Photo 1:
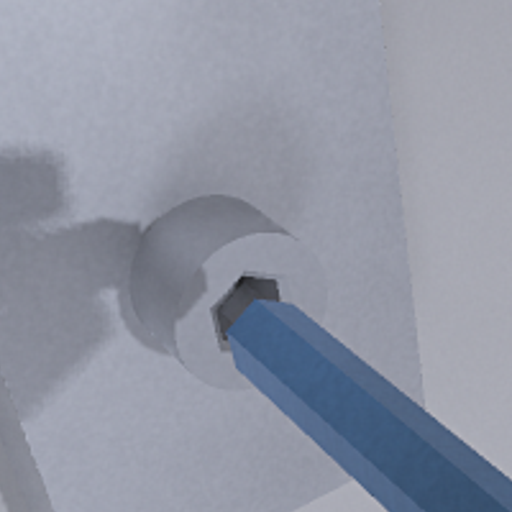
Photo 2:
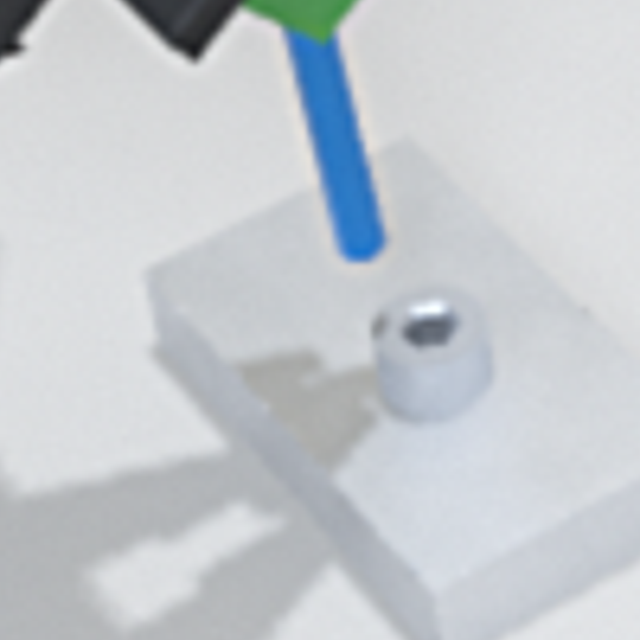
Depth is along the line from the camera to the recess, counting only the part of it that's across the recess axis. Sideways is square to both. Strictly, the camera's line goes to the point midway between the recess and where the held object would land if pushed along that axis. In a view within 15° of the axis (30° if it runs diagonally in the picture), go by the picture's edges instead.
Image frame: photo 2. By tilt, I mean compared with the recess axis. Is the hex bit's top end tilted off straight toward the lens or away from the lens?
Away from the lens, 2 degrees.
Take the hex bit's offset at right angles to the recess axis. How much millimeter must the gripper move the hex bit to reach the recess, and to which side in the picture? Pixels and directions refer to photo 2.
6.8 mm to the right
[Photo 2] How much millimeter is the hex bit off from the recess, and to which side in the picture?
6.8 mm to the left
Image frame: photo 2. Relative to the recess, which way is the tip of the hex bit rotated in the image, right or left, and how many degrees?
Right, 3 degrees
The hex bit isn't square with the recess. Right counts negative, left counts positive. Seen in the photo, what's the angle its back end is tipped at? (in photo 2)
3°
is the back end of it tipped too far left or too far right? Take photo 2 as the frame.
left
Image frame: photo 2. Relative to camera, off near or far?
Far
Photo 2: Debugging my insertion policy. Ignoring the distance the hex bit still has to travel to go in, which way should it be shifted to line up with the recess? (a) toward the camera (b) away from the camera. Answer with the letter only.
a
